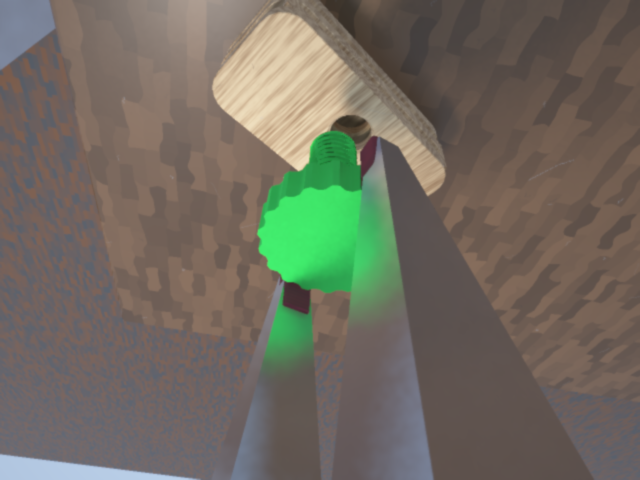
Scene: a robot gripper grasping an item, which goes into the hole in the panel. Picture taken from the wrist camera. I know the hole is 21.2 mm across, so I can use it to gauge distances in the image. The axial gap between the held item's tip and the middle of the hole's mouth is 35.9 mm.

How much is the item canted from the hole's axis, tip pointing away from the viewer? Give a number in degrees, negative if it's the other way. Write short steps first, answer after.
Tip at (333, 150)
50 mm back along its center line: (331, 230)
If it were straight, that would be at (327, 234)
The difference has a component of 4.3 px toward the viewer
At about 2.1 px/mm, that's 4.3 / 2.1 = 2.0 mm
Its rear end leans asin(2.0 / 50) = 2° that way, so its tip points away from the viewer
Answer: 2
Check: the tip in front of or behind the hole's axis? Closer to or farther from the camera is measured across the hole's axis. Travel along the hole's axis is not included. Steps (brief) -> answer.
Tip at (333, 150), hole at (350, 135)
Gap along the axis ≈ 35.9 mm
Pushed straight in, it lands at (336, 107)
Its miss has a component of 26.9 px toward the viewer
Scale that way ≈ 1.82 px/mm
Offset = 26.9 / 1.82 = 14.8 mm
Answer: In front
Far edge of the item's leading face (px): (332, 168)
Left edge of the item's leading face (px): (311, 150)
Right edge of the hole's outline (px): (371, 135)
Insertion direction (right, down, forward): [0.06, -0.71, 0.70]
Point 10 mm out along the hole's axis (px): (350, 146)
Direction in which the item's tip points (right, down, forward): [0.04, -0.68, 0.73]
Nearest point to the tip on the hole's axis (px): (349, 179)
